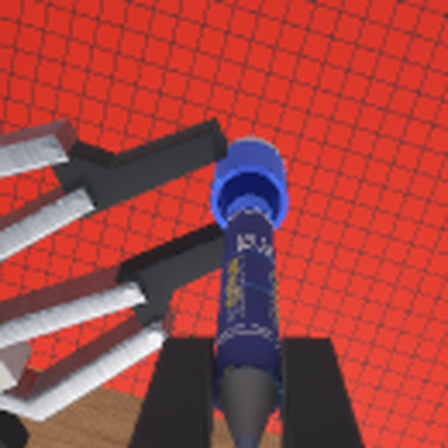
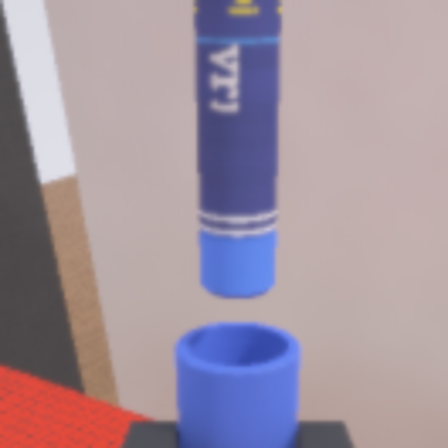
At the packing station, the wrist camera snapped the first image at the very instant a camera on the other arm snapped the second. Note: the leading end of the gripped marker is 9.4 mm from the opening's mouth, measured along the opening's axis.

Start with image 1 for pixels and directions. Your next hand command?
It's lined up and straight, so push it straight in.
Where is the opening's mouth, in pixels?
(249, 202)
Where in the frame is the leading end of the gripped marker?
(249, 215)
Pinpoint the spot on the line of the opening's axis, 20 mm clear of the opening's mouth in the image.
(249, 232)
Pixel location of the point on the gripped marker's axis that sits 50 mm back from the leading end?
(248, 309)
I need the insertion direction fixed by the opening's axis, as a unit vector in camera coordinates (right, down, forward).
[0.00, -0.48, 0.88]
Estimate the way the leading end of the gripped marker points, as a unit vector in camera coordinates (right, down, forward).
[0.00, -0.48, 0.88]
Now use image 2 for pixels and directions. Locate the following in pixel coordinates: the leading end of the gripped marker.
(237, 288)
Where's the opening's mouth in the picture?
(237, 344)
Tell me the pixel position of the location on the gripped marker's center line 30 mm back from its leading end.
(237, 76)
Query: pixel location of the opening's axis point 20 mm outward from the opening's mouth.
(237, 219)
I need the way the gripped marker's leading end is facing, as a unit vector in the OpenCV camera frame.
[0.00, 0.88, 0.48]
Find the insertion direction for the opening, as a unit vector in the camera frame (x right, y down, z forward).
[0.00, 0.88, 0.48]
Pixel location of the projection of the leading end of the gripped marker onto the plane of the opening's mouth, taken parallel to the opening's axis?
(237, 344)
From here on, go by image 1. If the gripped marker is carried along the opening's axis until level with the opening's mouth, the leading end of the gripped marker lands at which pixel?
(249, 202)
